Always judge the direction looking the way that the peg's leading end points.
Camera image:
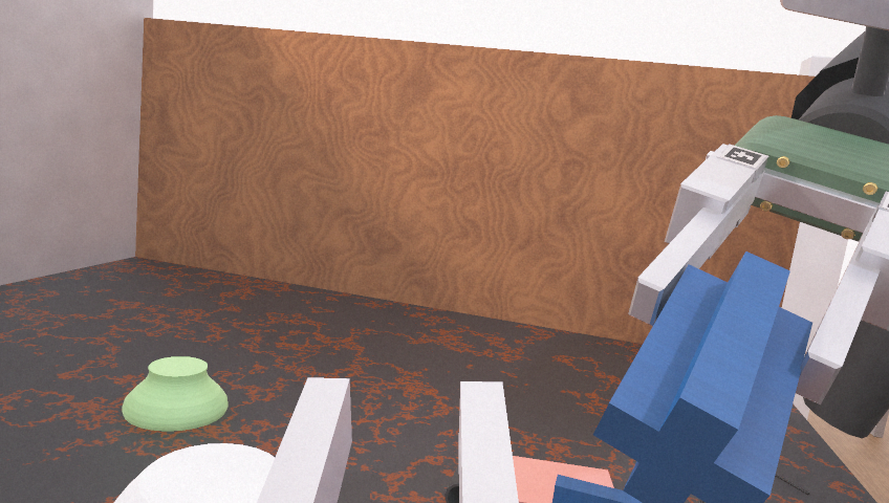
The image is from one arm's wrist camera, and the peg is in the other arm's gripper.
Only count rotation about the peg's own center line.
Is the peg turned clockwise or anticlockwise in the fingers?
anticlockwise
